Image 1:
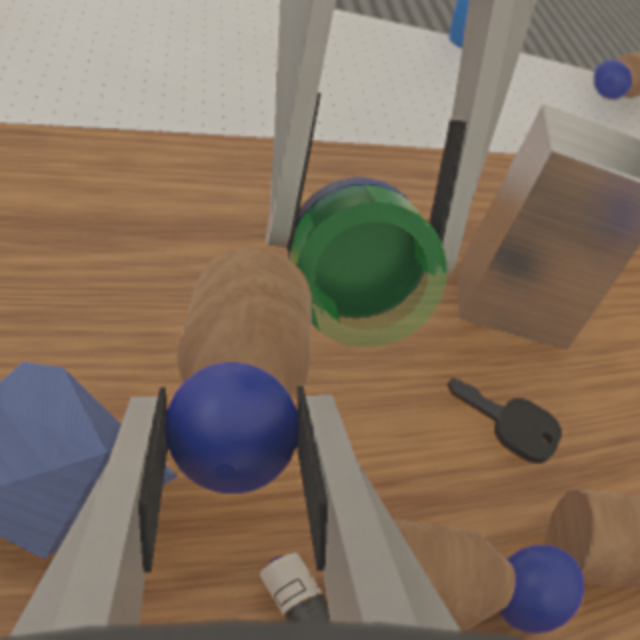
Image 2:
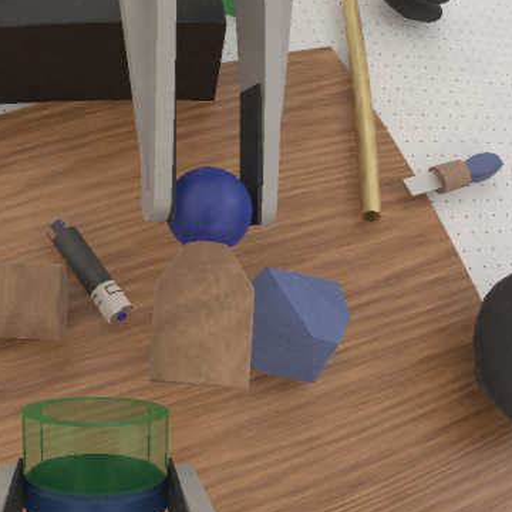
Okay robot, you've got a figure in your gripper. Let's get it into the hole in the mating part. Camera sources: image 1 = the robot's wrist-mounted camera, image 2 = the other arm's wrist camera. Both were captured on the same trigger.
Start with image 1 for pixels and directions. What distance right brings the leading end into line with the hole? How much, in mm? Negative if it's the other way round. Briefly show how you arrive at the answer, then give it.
Leading end at x=252, y=299, hole at x=372, y=277
Gap along the axis ≈ 4.7 mm
Pushed straight in, it lands at x=252, y=291
Its miss has a component of 120.0 px left
Scale that way ≈ 4.39 px/mm
Offset = 120.0 / 4.39 = 27.3 mm
So: 27.3
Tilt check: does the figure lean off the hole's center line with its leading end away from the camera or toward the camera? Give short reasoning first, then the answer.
Leading end at x=252, y=299
50 mm back along its center line: x=229, y=441
If it were straight, that would be at x=261, y=410
The difference has a component of 24.9 px away from the camera
At about 5.09 px/mm, that's 24.9 / 5.09 = 4.9 mm
Its tail end leans asin(4.9 / 50) = 6° that way, so its leading end points toward the camera
So: Toward
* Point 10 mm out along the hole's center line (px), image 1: x=379, y=292
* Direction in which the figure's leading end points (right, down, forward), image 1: [0.07, -0.35, 0.93]
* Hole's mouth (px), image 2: x=95, y=410
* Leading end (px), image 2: x=198, y=385
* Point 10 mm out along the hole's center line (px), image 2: x=95, y=369
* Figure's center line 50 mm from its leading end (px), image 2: x=209, y=197
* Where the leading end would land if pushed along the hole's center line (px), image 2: x=197, y=402
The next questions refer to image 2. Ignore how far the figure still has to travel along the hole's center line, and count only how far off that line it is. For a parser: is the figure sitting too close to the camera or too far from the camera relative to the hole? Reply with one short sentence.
It is too far from the camera.
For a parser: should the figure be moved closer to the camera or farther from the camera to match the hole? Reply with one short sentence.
It should be moved closer to the camera.
